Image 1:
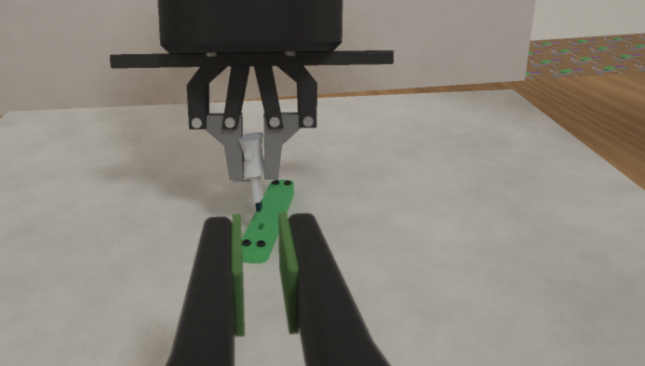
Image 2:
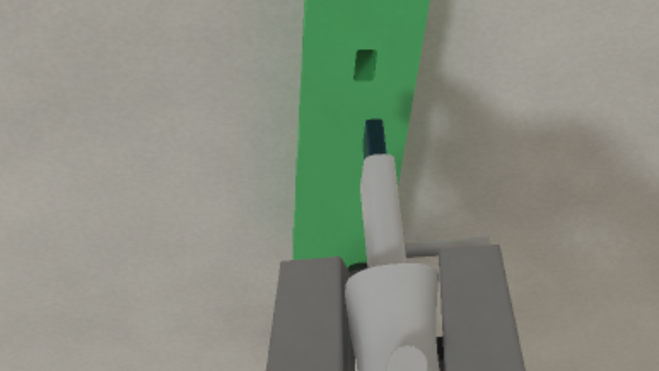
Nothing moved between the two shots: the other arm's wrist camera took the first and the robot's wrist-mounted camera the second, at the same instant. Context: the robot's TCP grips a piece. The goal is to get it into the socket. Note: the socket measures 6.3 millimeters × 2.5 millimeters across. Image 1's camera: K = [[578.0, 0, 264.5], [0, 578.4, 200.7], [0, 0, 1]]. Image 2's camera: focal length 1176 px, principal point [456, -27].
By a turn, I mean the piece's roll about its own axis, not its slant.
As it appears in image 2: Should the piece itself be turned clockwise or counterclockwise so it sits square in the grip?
Counterclockwise
